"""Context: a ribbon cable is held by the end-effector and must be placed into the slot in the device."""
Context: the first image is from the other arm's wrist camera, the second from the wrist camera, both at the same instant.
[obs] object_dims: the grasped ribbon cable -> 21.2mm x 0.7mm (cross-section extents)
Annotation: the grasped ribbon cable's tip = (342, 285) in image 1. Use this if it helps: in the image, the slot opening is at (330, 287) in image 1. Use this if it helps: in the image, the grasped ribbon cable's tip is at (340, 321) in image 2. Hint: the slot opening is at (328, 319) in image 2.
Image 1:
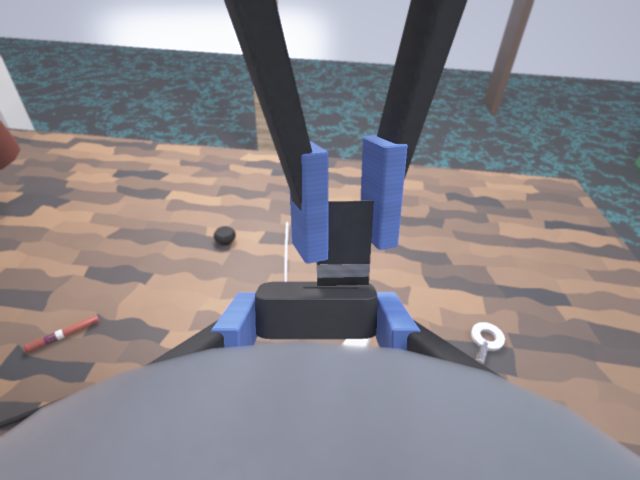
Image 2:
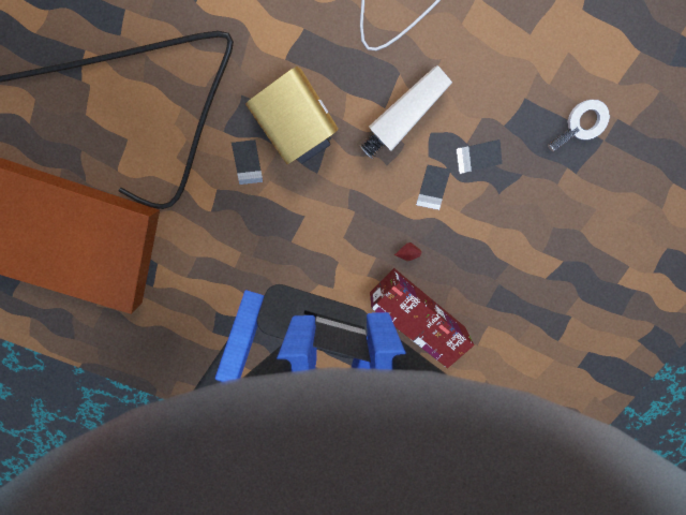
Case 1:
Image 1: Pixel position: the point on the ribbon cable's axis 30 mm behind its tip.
(344, 217)
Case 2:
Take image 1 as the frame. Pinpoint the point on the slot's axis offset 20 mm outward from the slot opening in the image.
(330, 239)
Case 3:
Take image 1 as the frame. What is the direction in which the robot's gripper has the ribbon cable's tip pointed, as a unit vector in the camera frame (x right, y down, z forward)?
[0.01, 0.90, 0.44]
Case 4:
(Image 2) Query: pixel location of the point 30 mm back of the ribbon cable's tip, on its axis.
(341, 346)
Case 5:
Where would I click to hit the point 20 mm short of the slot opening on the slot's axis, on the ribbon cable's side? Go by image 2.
(332, 321)
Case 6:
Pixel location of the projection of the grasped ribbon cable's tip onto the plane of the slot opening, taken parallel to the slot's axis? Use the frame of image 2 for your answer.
(340, 321)
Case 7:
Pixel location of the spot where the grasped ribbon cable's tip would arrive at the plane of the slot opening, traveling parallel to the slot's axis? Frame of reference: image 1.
(342, 286)
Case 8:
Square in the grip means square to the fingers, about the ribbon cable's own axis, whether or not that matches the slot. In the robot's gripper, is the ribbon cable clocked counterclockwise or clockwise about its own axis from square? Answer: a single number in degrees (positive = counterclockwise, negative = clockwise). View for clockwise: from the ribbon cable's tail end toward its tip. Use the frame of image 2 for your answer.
-18
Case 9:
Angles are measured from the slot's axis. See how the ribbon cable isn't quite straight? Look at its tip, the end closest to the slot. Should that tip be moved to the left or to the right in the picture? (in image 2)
Left
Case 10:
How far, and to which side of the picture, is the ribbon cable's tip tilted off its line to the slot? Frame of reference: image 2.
5° to the right
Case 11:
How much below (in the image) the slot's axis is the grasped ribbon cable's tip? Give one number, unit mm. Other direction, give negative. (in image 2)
+1
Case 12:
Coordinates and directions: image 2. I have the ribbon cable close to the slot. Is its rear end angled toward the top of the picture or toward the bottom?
Bottom
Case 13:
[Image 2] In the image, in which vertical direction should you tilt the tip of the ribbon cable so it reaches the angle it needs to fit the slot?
Down
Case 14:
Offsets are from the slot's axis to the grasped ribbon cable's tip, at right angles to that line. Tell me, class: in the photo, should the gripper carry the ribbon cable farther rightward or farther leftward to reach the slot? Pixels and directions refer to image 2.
It should carry it farther leftward.
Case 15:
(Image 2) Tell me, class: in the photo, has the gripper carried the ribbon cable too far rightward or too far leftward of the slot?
It has carried it too far rightward.
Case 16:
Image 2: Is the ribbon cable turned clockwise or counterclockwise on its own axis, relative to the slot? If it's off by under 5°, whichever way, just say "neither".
neither
